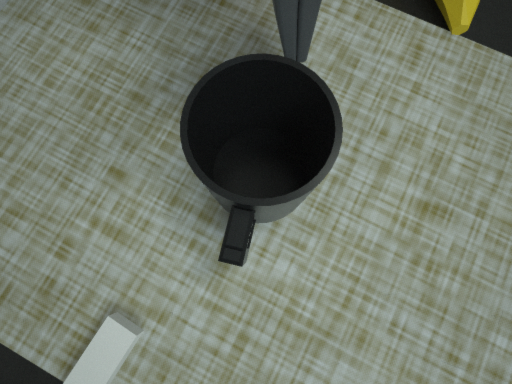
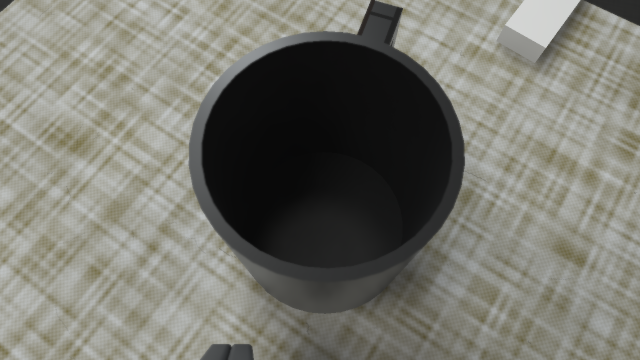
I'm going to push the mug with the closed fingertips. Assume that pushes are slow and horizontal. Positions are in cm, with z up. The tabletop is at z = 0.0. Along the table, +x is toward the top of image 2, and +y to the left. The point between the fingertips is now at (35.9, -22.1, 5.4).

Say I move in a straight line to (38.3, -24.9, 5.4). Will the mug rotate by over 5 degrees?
Yes

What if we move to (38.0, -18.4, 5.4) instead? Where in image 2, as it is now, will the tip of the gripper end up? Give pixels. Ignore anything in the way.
(120, 278)

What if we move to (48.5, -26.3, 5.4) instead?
(356, 17)

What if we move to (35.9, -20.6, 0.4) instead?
(216, 352)

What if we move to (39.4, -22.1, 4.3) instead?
(244, 243)
